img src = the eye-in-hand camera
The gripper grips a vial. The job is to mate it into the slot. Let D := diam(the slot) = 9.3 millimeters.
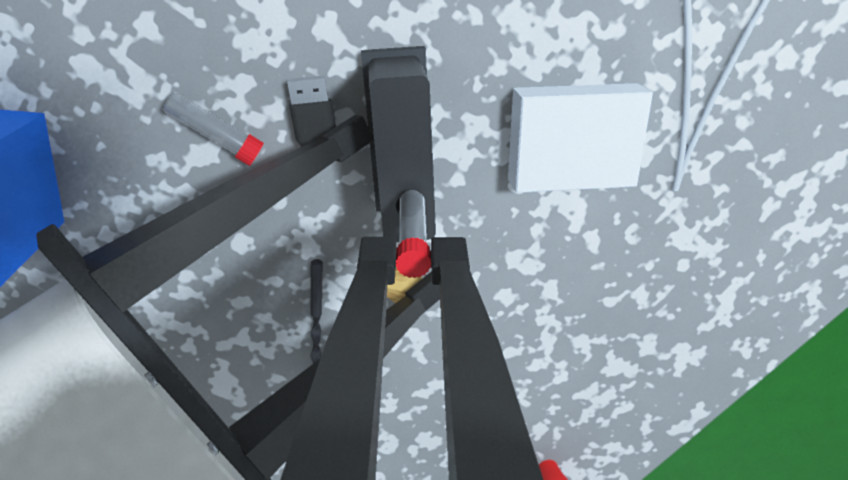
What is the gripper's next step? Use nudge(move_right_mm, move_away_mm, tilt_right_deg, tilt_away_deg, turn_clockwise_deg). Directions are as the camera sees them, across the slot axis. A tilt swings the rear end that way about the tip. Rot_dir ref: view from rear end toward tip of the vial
nudge(-1.7, 3.6, 5, -7, 0)

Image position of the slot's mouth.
x=408, y=205

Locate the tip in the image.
x=412, y=199

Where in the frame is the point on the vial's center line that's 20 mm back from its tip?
x=412, y=232

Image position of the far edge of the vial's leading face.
x=413, y=209

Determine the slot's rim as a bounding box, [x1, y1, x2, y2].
[395, 194, 420, 217]

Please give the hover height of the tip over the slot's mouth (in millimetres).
3.3 mm

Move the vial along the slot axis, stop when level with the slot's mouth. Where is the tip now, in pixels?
x=411, y=196

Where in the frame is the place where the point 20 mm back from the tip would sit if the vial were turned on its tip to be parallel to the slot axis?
x=416, y=224
